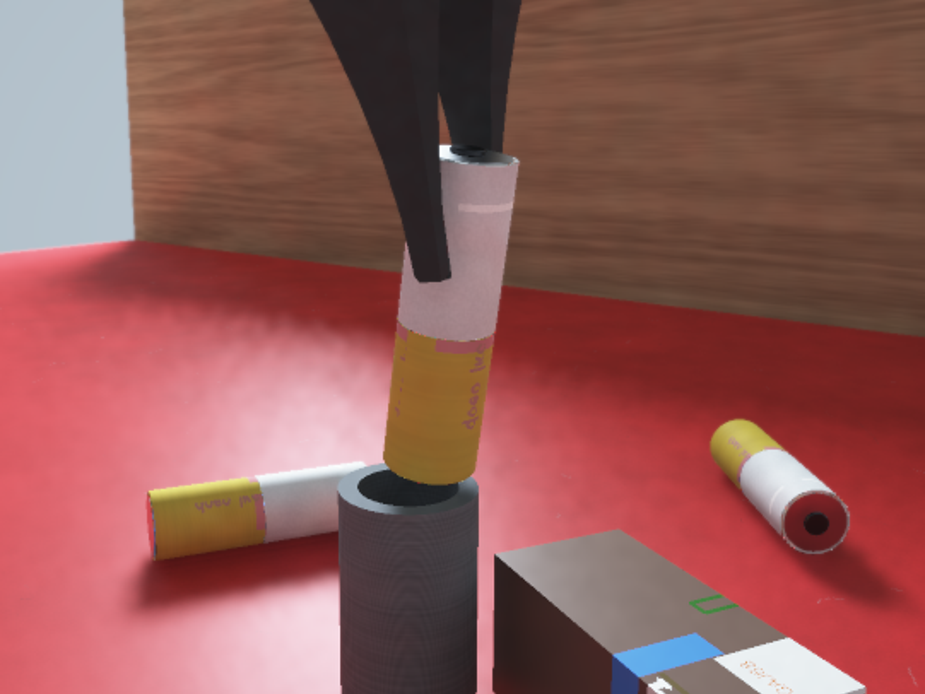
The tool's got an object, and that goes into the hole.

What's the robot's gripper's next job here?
Swing the object's rear end 6° left and 8° away from the camera, pivoting on its tip. Move the object 4.7 mm left and 3.2 mm towards the camera. Then guide it straight in.
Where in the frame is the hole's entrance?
[408, 486]
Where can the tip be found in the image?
[429, 462]
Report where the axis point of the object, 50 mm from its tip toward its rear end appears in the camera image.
[455, 248]
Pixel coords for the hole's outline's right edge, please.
[459, 486]
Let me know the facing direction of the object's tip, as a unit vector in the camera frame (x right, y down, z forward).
[-0.09, 0.95, 0.30]
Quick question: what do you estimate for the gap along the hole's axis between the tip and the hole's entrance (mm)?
4.5 mm
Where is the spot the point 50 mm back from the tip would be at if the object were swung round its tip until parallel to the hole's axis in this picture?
[429, 241]
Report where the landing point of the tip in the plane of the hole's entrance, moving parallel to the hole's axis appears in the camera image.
[429, 480]
